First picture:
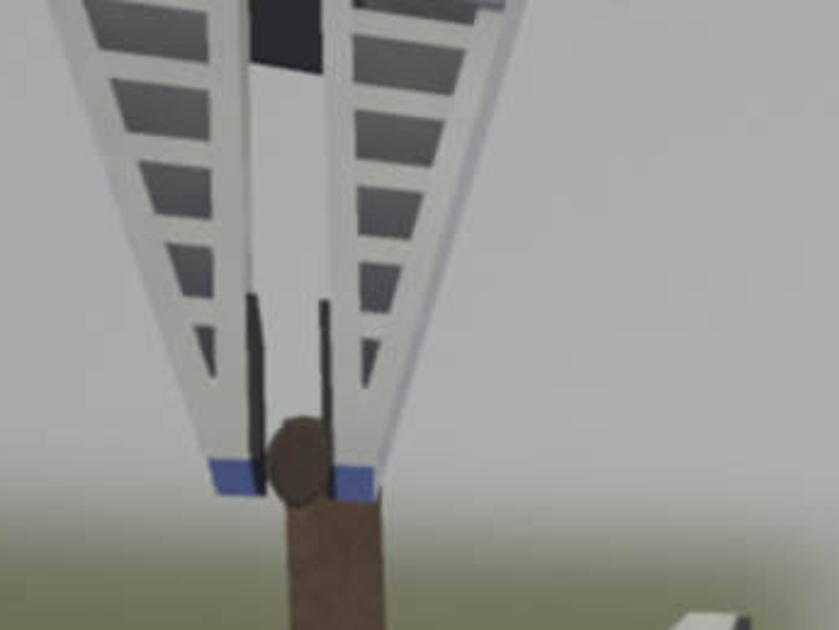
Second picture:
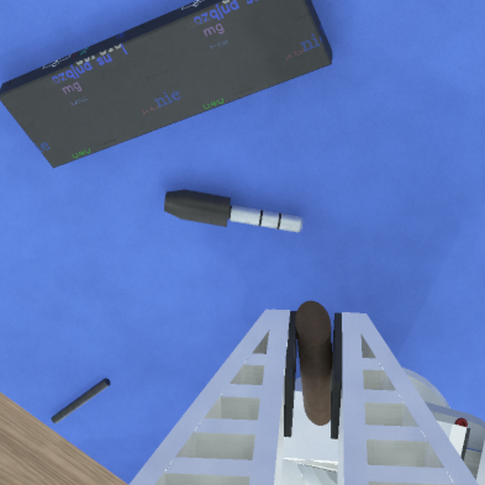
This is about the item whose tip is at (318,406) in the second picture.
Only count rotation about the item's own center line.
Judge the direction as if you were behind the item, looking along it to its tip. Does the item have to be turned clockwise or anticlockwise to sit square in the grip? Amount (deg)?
Clockwise, 11.3°
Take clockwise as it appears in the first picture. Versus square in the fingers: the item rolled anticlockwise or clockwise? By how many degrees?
Clockwise, 11.3°
